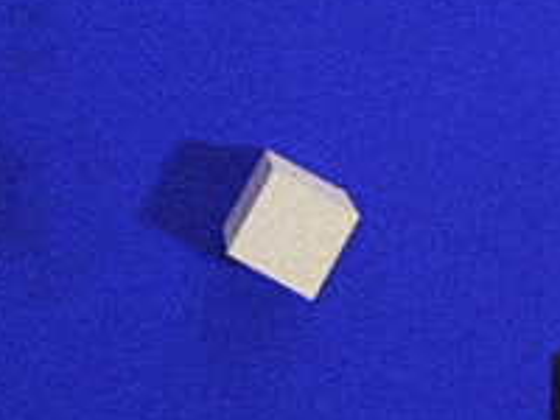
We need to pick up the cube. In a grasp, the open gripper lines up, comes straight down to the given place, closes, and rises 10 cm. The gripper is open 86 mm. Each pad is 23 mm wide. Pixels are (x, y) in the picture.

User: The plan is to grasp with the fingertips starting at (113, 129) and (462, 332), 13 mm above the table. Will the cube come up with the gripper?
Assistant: Yes
